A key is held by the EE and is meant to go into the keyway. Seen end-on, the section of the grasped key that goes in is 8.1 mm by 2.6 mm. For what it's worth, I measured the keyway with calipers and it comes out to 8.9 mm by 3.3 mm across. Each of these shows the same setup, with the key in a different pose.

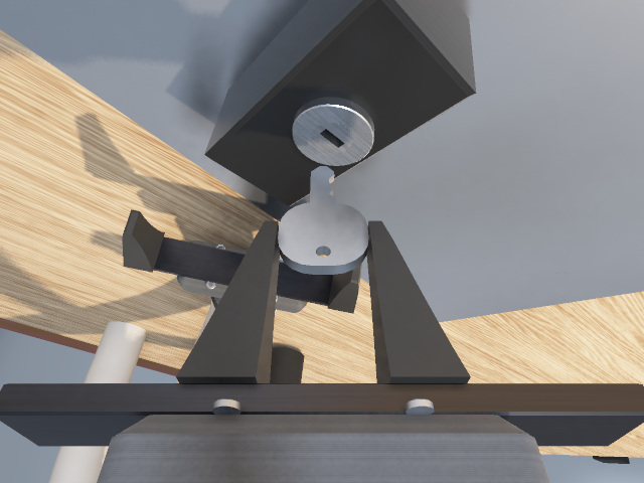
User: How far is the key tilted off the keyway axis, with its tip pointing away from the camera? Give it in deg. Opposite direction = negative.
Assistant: 13

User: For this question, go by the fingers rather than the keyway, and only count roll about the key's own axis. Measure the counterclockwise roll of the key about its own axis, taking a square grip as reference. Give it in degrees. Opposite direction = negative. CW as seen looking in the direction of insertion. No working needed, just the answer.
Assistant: 0

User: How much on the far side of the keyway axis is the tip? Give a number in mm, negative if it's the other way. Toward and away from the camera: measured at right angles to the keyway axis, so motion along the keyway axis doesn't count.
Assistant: 2.7

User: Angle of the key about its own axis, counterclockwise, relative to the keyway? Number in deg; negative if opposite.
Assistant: 43

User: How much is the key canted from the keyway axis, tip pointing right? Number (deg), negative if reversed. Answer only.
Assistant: -6
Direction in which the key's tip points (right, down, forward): [0.00, -0.73, 0.69]

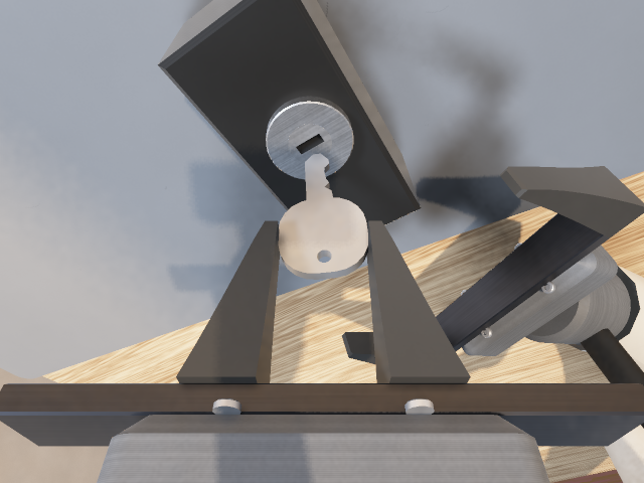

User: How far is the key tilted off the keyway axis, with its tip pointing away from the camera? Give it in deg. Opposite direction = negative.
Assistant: -13

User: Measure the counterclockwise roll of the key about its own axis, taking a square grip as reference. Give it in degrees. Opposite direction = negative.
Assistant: 5

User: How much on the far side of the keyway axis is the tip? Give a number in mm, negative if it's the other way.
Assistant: 3.4

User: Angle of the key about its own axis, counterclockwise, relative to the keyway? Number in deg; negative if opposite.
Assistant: -26

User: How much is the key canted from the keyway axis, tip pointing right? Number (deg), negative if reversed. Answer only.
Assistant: 0
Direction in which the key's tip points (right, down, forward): [-0.06, -0.84, 0.54]

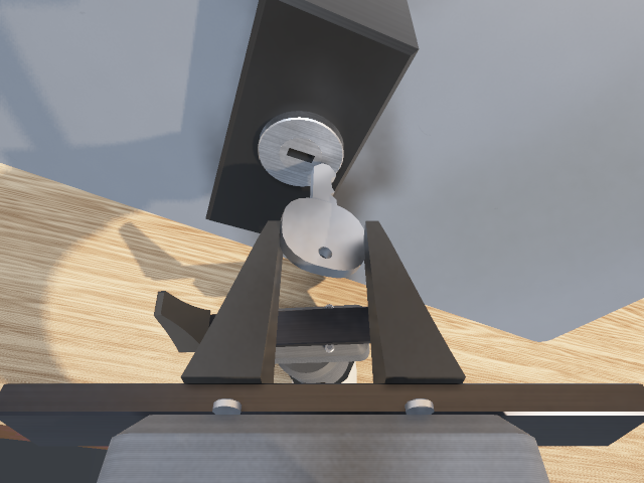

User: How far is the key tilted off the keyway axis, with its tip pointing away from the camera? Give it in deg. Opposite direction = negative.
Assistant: 2

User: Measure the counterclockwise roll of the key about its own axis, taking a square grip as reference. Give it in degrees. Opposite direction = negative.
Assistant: -21

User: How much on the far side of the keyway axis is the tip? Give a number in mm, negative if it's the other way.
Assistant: 2.7

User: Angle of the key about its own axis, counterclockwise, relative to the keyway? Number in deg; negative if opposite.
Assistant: 0

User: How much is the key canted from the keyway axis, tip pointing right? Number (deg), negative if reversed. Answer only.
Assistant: -1
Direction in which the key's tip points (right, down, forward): [0.01, -0.75, 0.66]
